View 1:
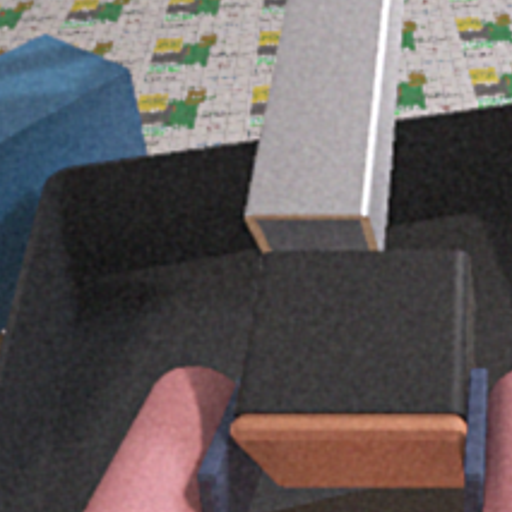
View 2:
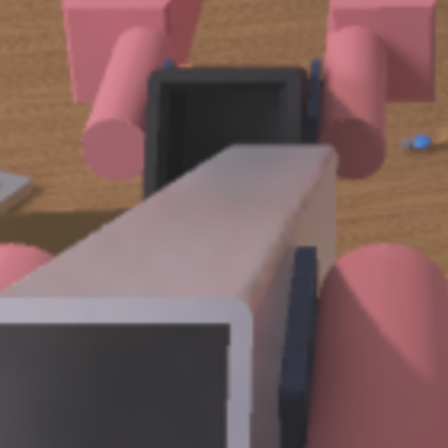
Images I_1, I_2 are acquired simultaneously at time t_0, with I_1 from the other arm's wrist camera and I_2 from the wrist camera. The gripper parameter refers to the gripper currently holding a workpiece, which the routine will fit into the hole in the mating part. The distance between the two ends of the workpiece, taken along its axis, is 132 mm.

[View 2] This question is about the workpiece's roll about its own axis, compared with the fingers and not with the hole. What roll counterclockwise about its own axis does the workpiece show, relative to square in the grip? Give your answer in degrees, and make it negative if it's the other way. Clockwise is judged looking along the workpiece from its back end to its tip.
0
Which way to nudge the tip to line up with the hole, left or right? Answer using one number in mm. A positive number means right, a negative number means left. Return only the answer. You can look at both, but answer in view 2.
-12
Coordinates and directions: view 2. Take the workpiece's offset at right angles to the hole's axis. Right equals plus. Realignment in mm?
-12 mm
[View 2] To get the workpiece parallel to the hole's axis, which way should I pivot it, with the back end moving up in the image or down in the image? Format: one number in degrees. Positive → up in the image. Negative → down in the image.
0
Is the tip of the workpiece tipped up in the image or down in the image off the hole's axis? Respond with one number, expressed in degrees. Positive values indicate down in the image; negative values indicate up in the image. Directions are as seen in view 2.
0
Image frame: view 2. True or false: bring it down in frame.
False
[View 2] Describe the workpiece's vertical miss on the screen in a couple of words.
Too far down
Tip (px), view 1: [316, 240]
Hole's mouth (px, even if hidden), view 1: [376, 290]
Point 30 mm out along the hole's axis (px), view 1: [391, 119]
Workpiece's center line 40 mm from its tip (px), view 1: [342, 47]
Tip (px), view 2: [279, 206]
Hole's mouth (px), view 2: [221, 150]
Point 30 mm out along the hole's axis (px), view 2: [196, 166]
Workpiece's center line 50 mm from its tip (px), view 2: [245, 255]
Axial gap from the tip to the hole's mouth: 12 mm
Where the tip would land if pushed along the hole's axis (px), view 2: [285, 197]
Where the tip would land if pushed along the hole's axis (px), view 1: [306, 310]
